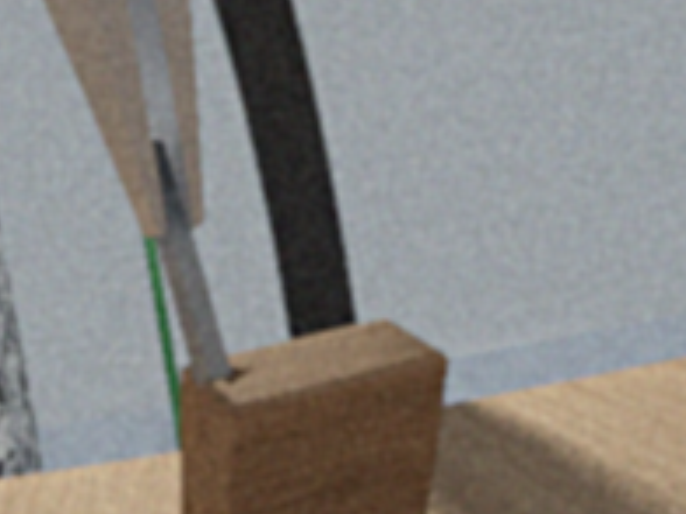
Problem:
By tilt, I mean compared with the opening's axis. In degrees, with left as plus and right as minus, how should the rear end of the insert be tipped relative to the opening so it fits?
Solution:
-16°
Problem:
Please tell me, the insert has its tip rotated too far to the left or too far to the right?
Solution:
Too far to the right.
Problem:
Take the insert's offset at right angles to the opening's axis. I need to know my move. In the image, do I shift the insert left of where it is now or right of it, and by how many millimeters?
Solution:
Right of it, 4.2 mm
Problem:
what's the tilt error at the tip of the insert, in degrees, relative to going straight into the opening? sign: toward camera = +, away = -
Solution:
+31°
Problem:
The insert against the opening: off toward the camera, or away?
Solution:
toward the camera
